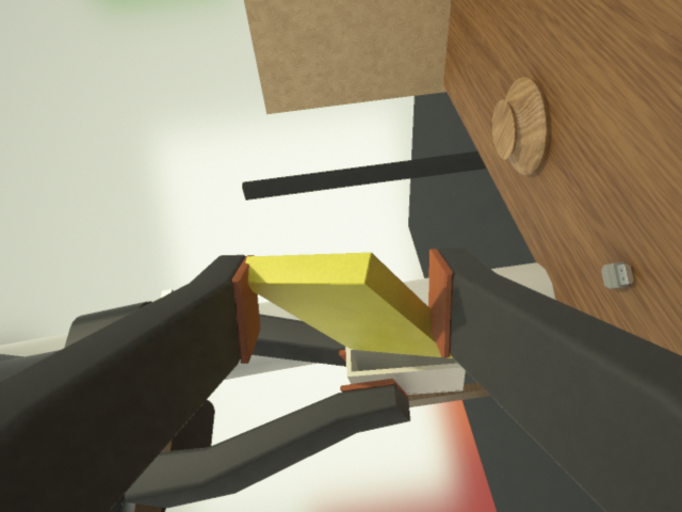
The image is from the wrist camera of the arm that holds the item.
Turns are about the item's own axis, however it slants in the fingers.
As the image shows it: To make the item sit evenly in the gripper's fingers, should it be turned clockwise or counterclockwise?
counterclockwise
